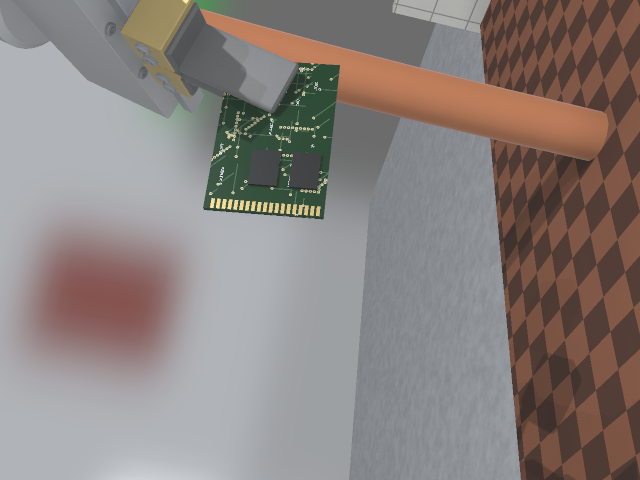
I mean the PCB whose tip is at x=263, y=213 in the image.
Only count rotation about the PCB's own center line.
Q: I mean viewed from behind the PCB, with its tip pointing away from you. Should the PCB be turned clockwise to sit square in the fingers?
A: yes
